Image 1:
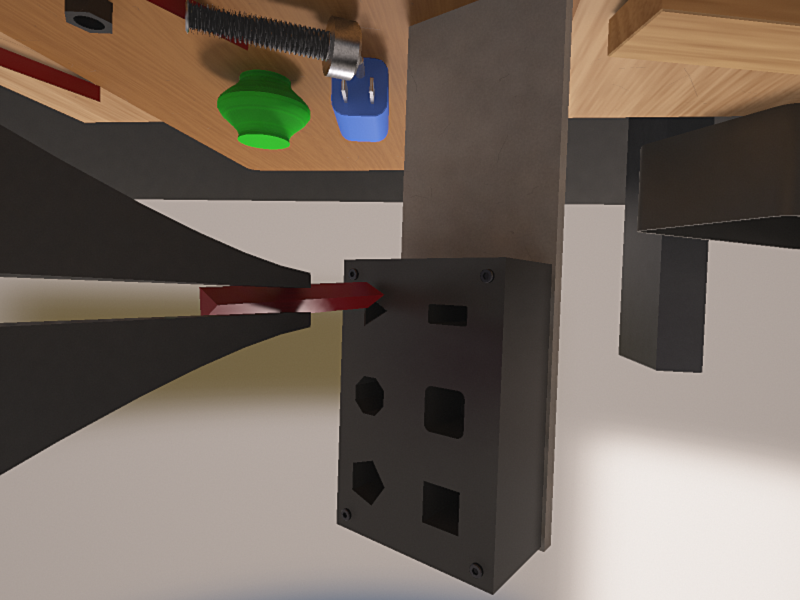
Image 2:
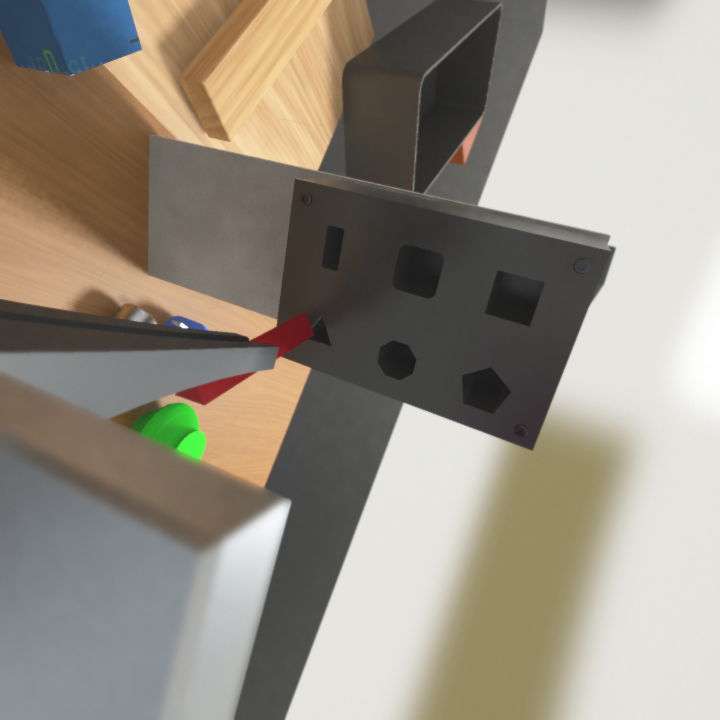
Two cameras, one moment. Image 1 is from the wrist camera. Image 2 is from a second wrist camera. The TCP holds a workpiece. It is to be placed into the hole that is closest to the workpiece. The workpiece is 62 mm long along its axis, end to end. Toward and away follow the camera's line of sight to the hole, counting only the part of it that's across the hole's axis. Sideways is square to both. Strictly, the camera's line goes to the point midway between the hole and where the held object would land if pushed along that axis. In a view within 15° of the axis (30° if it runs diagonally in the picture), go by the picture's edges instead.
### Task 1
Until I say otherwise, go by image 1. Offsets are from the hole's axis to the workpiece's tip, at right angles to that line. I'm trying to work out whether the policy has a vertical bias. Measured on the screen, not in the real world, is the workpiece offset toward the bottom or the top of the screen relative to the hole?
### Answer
Top
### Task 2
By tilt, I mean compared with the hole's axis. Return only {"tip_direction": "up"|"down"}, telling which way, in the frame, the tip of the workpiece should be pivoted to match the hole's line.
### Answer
{"tip_direction": "down"}
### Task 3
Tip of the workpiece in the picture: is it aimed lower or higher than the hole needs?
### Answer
higher
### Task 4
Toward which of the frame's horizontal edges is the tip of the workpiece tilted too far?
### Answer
Toward the top edge
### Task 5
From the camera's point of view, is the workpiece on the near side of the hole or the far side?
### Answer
The near side.
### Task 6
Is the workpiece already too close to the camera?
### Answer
Yes
